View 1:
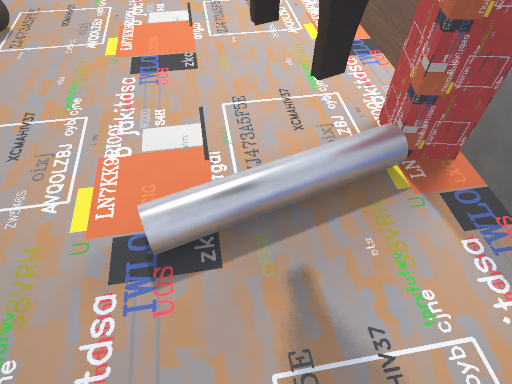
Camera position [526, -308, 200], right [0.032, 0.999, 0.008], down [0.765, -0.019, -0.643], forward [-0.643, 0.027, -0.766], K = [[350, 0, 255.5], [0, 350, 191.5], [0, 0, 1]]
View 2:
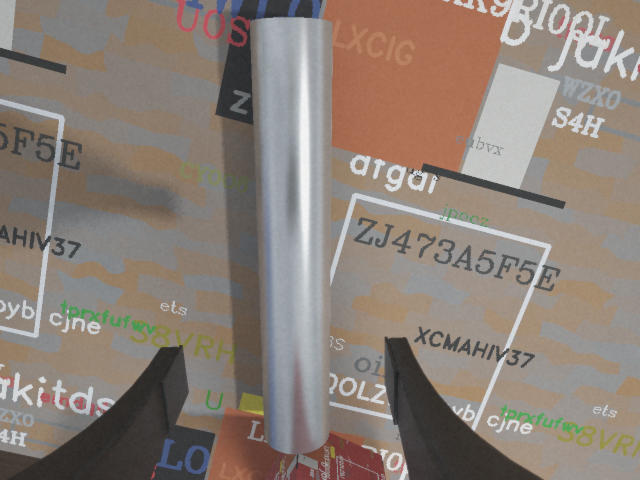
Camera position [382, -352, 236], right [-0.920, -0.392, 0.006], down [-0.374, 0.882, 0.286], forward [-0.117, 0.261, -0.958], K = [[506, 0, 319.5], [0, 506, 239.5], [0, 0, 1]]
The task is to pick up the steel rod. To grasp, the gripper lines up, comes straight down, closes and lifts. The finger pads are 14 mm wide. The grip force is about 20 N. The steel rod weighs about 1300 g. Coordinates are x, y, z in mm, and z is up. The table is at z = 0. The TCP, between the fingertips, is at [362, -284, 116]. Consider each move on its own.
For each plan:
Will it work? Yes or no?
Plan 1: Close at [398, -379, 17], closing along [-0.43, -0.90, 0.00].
No
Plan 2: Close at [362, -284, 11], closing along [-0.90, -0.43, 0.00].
Yes
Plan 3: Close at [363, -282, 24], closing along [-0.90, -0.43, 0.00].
No
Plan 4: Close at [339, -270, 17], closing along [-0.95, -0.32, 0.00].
No
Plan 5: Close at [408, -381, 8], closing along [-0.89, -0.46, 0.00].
No
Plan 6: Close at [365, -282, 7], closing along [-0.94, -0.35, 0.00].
Yes
